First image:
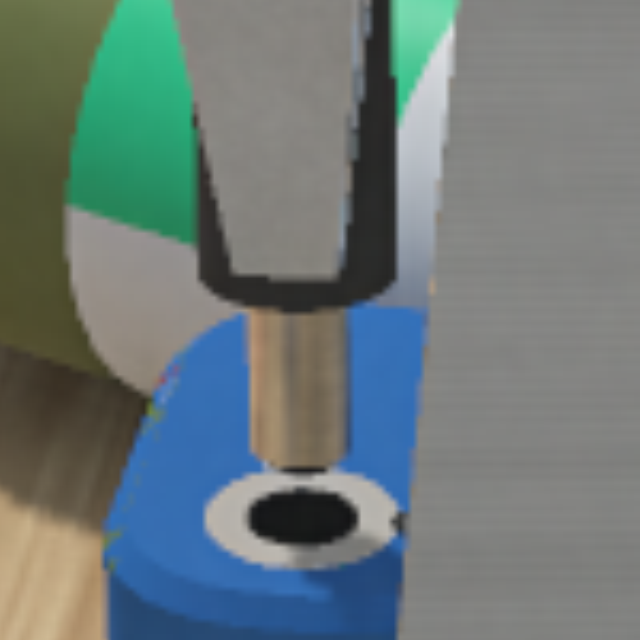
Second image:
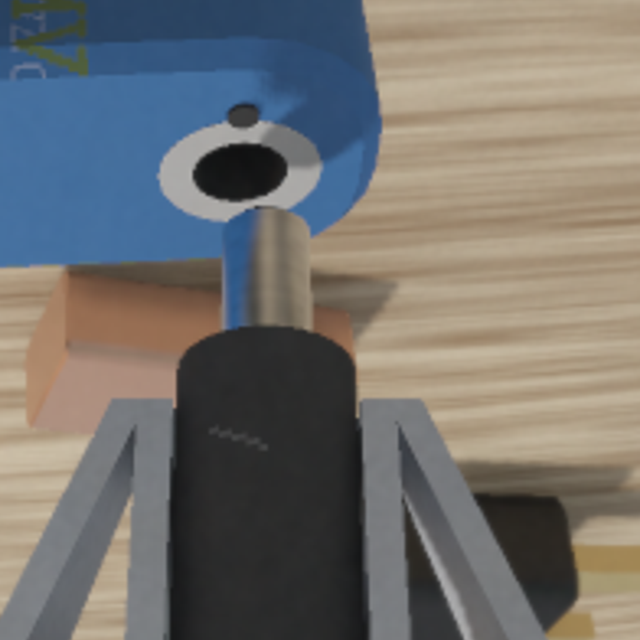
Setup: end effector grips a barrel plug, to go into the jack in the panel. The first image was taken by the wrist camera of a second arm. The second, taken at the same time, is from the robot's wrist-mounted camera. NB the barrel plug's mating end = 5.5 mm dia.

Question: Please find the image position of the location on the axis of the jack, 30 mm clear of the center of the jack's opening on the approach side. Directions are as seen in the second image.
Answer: [283, 601]
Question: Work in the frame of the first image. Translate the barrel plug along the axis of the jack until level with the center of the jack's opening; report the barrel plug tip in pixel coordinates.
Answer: [303, 530]
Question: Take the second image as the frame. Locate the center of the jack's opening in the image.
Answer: [240, 172]
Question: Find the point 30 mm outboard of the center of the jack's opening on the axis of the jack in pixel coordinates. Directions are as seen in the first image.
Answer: [287, 21]
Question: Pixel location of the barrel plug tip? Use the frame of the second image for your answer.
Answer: [266, 223]
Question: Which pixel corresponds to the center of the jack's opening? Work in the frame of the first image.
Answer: [302, 517]
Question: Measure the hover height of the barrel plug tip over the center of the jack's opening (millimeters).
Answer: 4 mm
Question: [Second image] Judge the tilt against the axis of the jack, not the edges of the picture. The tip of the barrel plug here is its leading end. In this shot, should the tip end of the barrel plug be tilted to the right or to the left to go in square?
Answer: It should be tilted to the left.
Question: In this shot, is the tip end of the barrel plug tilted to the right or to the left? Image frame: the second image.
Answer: It's tilted to the right.
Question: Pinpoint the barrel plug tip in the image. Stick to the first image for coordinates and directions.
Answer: [301, 460]
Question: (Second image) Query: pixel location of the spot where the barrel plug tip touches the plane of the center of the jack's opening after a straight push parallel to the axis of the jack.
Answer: [260, 168]
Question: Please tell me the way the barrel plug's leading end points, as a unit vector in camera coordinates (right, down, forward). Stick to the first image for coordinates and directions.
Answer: [0.05, 0.96, 0.27]
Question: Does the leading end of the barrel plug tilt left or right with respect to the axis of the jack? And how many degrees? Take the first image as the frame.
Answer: 0°
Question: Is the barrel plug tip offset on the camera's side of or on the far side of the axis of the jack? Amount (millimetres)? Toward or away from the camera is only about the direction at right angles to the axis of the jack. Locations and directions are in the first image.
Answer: camera's side, 1 mm
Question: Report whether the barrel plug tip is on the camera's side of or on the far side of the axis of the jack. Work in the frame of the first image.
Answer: camera's side
